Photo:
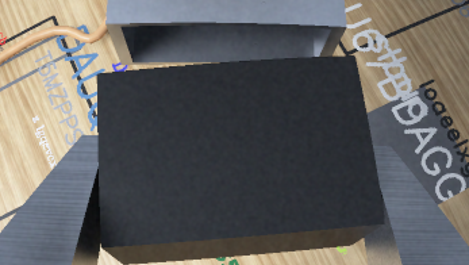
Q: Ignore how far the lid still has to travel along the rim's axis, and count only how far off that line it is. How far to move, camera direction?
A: 6.3 mm toward the camera.

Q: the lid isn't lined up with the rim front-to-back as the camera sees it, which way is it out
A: back, away from the camera

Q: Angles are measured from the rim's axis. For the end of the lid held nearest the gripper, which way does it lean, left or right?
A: right

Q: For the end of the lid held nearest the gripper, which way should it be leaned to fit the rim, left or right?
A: left

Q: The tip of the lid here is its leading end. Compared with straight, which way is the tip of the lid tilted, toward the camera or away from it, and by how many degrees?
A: Away from the camera, 5°

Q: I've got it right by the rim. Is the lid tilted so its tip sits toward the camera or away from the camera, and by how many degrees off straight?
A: Tip away from the camera, 5°
